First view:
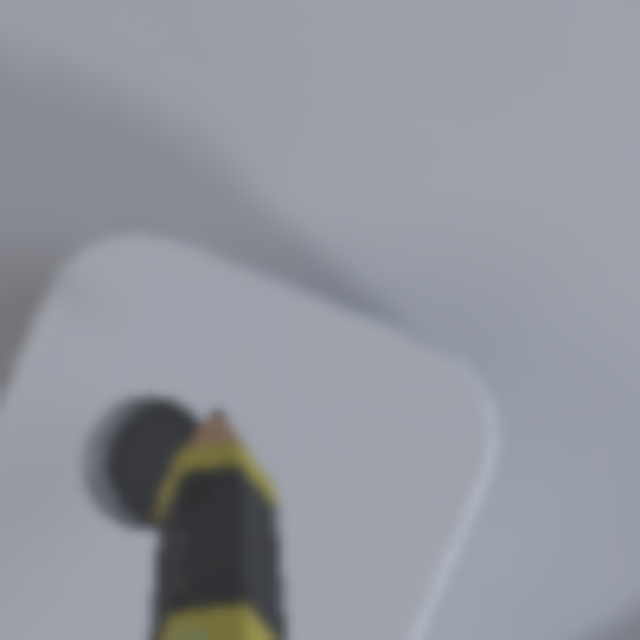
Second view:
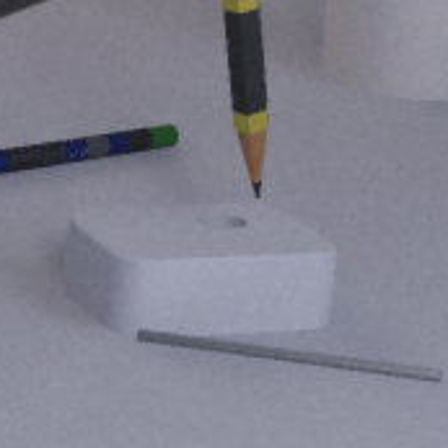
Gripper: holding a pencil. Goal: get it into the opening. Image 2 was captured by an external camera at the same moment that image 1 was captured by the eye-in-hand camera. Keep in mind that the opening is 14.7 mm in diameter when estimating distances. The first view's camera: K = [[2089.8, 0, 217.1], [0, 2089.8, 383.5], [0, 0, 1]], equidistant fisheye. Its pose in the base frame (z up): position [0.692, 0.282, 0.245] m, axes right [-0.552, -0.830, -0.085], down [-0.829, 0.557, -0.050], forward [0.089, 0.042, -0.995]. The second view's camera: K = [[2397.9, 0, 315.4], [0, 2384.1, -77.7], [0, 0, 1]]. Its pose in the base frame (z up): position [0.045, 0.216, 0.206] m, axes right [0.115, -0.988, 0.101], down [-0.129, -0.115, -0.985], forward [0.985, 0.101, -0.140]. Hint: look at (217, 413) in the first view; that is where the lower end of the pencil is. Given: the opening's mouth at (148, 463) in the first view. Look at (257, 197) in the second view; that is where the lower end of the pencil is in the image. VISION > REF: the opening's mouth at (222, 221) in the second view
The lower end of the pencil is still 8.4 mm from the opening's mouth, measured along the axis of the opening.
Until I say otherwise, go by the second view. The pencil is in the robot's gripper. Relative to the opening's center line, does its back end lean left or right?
left
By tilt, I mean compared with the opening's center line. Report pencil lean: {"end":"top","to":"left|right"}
{"end":"top","to":"left"}
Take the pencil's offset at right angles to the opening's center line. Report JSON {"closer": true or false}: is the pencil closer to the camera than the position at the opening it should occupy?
{"closer": true}
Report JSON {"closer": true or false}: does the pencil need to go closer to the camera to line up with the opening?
{"closer": false}
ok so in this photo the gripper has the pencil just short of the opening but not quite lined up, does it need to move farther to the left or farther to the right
farther to the left
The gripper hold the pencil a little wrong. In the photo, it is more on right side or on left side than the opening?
Right side
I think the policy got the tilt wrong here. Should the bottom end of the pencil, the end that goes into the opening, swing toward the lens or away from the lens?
toward
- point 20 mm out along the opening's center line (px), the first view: (124, 460)
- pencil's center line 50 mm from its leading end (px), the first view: (217, 600)
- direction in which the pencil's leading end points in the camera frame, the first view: [0.00, -0.29, 0.96]
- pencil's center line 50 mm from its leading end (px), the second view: (244, 45)
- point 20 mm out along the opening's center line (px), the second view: (228, 153)
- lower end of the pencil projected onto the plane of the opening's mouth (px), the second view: (255, 225)
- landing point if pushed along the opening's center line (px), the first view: (224, 416)
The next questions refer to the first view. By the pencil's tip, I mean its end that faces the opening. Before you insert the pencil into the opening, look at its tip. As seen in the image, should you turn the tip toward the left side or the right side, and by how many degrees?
The right side, 4.6 degrees
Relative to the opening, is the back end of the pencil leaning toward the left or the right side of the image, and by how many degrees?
Toward the right side, 4.6 degrees
